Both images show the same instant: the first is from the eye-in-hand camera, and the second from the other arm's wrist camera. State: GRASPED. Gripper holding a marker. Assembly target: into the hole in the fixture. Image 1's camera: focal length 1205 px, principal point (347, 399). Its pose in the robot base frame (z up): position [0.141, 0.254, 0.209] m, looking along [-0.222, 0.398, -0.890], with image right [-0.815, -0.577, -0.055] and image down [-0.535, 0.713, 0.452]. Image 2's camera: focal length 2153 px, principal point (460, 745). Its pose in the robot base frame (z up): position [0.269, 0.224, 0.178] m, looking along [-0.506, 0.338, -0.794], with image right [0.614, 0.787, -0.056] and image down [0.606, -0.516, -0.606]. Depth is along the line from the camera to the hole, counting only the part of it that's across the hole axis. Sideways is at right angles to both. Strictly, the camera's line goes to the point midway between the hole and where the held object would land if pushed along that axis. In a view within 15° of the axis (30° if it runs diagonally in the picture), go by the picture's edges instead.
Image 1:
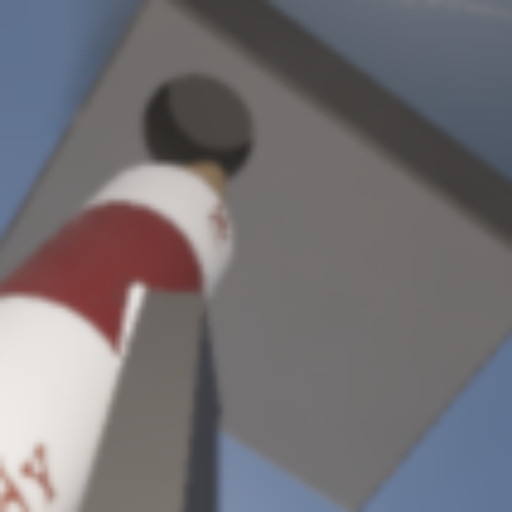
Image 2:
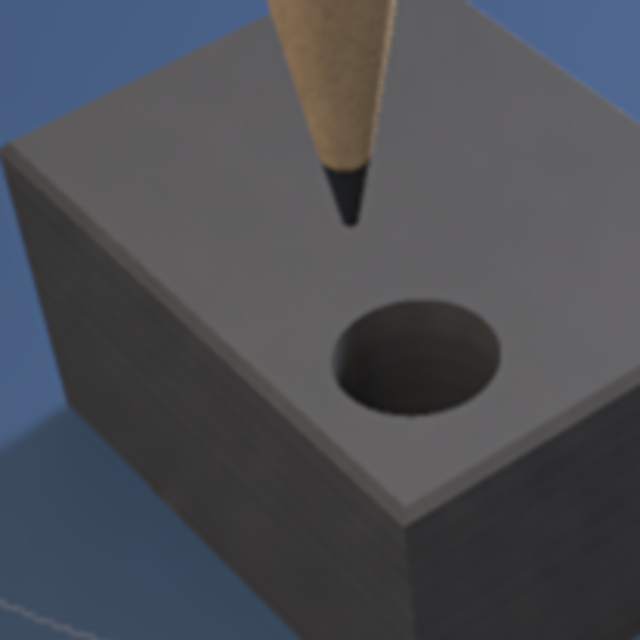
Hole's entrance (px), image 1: (198, 131)
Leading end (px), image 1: (220, 166)
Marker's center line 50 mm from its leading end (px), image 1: (116, 291)
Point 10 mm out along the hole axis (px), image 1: (185, 150)
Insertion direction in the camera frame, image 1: [0.05, -0.45, 0.89]
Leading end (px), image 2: (350, 221)
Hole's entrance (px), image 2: (416, 356)
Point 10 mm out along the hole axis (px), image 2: (408, 274)
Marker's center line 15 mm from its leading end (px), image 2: (339, 86)
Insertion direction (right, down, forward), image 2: [0.06, 0.61, 0.79]
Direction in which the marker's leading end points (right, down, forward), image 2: [0.02, 0.56, 0.83]
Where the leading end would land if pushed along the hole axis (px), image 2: (365, 342)
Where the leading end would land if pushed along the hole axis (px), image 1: (235, 137)

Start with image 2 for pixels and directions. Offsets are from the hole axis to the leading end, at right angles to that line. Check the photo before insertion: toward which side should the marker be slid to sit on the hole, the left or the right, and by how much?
The right, 4.7 mm

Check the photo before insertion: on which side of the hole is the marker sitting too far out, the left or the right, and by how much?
The left, 4.7 mm

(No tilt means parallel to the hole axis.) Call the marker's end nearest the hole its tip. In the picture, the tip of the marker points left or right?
left

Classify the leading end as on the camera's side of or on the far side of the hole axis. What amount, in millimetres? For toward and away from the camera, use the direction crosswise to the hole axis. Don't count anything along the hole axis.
Far side, 2.7 mm

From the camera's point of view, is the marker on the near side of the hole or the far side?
The far side.
